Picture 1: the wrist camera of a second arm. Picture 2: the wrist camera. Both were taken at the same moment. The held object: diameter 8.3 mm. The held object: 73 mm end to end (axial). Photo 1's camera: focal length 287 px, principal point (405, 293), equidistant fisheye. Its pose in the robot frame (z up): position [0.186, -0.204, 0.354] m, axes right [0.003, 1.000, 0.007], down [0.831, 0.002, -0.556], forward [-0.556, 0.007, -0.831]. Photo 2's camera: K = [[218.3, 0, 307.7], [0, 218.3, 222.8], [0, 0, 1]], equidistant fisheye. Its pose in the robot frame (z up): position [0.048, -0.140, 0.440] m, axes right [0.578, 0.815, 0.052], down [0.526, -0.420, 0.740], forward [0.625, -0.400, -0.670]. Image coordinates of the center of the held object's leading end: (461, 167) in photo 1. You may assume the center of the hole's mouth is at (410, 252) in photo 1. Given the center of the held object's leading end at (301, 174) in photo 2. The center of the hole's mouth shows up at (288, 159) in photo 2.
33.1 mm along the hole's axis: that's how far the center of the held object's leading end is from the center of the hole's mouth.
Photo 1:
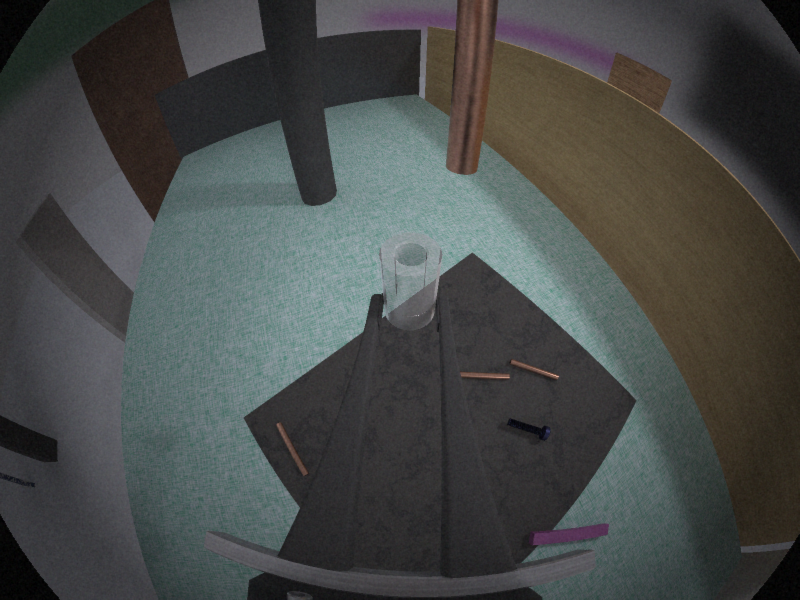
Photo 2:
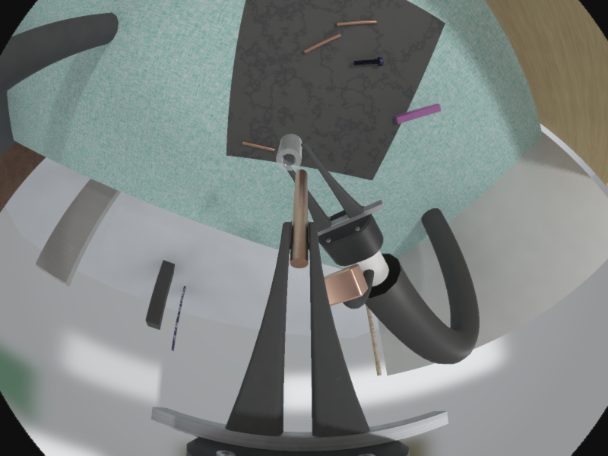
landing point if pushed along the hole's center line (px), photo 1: (448, 256)
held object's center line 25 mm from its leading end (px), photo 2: (300, 196)

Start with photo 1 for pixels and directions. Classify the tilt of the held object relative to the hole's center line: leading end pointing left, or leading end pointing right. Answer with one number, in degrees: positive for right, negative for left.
0
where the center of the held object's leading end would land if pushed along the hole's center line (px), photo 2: (302, 153)
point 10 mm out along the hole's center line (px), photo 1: (411, 229)
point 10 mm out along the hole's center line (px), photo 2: (287, 165)
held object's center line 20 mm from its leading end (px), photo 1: (470, 93)
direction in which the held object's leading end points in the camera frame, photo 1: [0.00, 0.61, 0.79]
